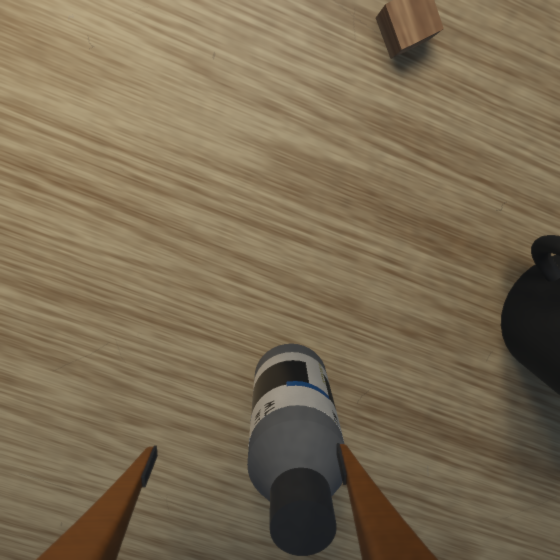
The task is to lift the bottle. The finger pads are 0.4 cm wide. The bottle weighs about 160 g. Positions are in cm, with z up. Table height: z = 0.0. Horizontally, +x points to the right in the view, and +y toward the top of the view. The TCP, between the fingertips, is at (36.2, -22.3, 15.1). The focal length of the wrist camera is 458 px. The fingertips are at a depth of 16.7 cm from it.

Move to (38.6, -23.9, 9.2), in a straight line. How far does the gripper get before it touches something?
All the way
